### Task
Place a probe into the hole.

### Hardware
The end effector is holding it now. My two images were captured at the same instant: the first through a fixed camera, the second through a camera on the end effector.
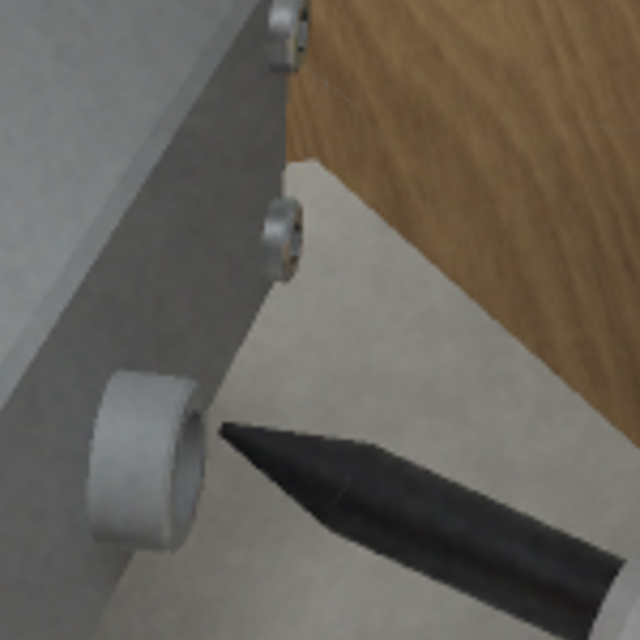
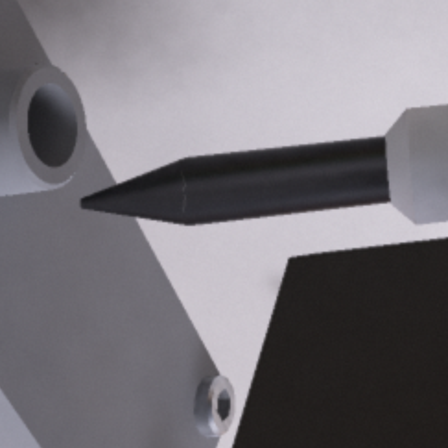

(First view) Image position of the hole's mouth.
[188, 467]
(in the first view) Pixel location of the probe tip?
[222, 428]
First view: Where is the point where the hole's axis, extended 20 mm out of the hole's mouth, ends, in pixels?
[499, 510]
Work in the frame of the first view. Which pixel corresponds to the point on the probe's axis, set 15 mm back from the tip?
[440, 529]
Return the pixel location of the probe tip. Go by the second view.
[81, 203]
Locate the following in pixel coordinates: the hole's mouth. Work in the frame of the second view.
[53, 125]
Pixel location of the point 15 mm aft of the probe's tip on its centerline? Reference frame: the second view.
[259, 183]
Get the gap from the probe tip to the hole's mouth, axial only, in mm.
3.1
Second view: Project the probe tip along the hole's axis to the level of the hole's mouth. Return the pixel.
[48, 207]
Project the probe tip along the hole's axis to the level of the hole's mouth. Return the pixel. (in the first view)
[172, 421]
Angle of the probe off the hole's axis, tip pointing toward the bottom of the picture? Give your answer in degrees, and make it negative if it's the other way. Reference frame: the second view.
-2
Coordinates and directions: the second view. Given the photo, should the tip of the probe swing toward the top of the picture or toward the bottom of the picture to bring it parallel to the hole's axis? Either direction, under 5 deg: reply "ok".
ok
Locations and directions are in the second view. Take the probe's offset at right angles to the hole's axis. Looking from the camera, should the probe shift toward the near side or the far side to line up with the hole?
Far side
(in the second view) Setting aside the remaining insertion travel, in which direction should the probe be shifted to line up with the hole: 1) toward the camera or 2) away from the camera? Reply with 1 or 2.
2
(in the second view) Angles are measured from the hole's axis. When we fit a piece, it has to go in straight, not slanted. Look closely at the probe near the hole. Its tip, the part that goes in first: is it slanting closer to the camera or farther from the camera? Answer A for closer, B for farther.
A
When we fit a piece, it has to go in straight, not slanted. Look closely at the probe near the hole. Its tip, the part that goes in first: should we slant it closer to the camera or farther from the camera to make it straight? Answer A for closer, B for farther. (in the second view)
B
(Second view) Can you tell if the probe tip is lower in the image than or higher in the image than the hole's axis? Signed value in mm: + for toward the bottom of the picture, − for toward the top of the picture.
+7.0
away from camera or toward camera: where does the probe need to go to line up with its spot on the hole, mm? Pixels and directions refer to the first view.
away from camera, 6.7 mm
